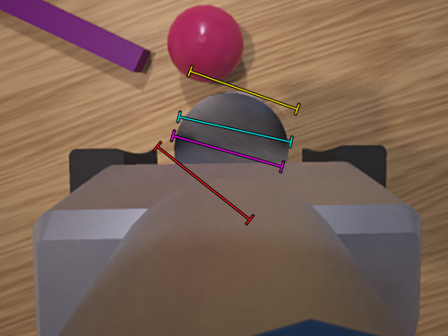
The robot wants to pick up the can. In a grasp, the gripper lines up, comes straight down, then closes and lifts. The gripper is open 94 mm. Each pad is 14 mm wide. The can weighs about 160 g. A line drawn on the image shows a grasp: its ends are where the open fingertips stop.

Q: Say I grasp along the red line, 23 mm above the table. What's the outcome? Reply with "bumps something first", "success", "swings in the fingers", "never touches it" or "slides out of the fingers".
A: slides out of the fingers
